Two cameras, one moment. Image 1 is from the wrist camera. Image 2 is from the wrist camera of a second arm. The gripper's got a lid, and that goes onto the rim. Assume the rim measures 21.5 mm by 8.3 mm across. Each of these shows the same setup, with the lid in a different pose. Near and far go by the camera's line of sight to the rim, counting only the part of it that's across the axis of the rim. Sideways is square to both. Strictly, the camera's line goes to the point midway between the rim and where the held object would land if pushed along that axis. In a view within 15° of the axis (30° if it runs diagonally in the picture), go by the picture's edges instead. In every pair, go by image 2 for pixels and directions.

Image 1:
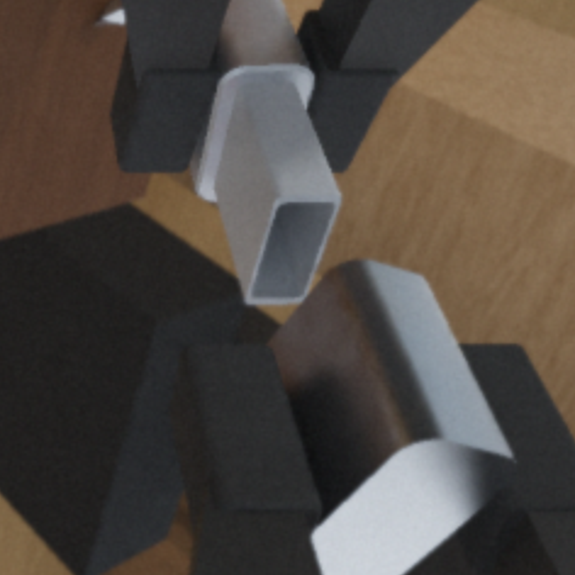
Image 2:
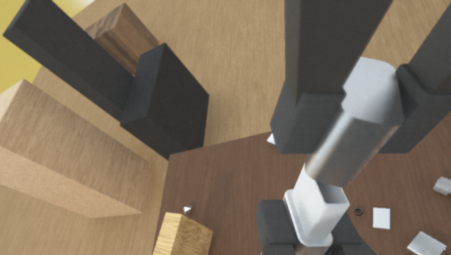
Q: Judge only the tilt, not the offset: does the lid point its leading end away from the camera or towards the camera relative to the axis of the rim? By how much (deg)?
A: away, 4 deg
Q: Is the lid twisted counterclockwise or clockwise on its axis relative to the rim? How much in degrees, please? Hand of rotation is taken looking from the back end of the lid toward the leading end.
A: clockwise, 21 deg
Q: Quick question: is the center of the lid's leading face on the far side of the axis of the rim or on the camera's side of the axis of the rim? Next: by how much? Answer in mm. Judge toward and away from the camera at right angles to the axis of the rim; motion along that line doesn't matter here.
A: far side, 1 mm
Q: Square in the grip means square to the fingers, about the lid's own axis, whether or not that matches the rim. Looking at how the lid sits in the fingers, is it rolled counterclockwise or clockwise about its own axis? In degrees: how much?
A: clockwise, 21 deg

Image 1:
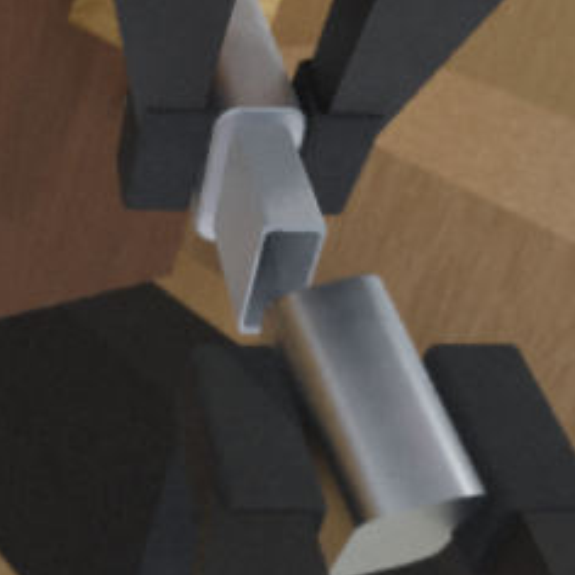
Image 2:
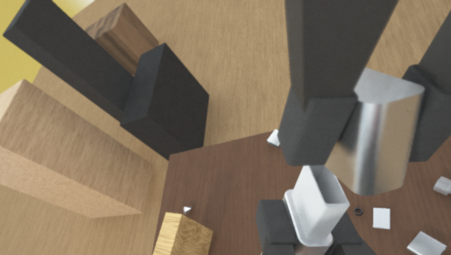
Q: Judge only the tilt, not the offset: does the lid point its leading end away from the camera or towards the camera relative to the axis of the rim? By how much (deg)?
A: towards, 3 deg
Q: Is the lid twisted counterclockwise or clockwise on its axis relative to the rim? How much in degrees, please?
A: counterclockwise, 9 deg
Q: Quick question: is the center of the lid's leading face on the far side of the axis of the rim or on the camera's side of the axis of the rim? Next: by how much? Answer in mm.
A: camera's side, 4 mm
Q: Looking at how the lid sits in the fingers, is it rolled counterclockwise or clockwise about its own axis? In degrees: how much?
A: counterclockwise, 8 deg
